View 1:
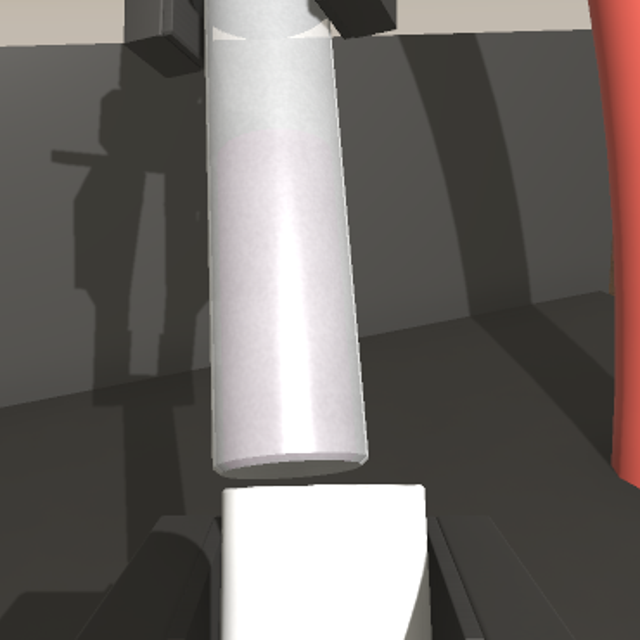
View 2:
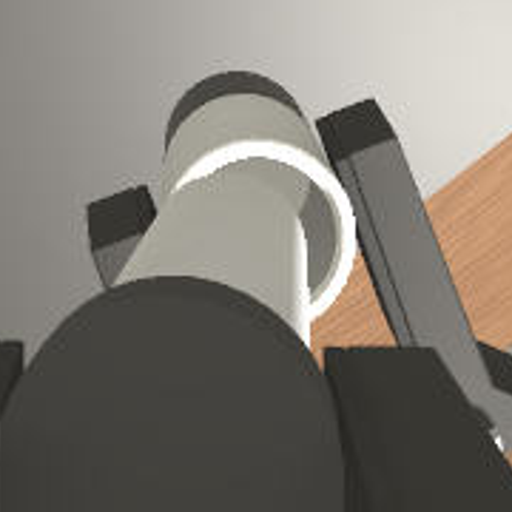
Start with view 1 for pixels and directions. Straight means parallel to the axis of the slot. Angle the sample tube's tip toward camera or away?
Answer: away
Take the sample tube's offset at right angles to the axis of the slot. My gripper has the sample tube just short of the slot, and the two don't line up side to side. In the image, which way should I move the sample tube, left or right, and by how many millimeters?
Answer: Right, 5.1 mm
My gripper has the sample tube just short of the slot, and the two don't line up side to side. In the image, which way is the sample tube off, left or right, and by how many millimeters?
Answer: Left, 5.1 mm
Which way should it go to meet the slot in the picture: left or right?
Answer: Right
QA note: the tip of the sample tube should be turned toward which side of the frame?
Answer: Left
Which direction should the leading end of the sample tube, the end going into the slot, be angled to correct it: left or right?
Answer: left
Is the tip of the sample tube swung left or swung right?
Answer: It's swung right.
